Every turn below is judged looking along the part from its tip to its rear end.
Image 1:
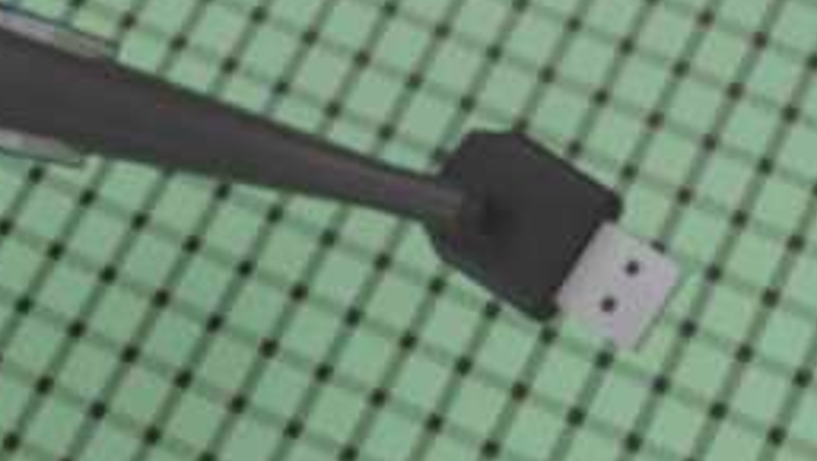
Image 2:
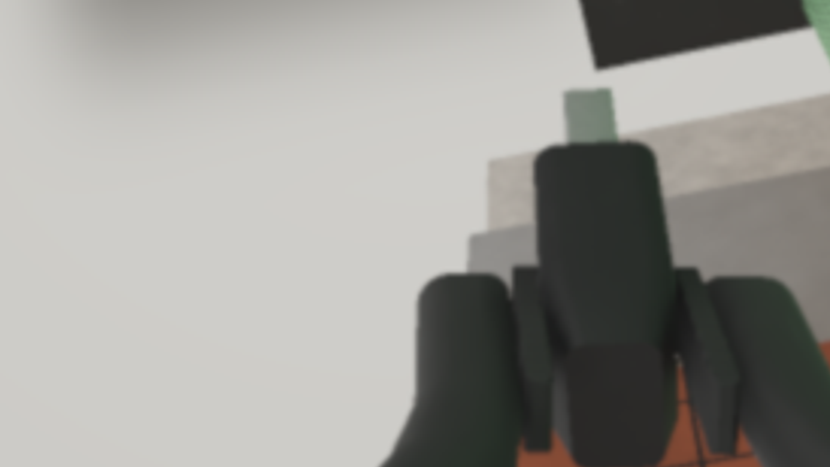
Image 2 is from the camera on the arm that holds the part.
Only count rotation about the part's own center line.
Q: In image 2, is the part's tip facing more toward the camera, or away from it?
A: Away
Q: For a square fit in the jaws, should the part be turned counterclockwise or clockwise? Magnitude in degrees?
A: 5.6° counterclockwise
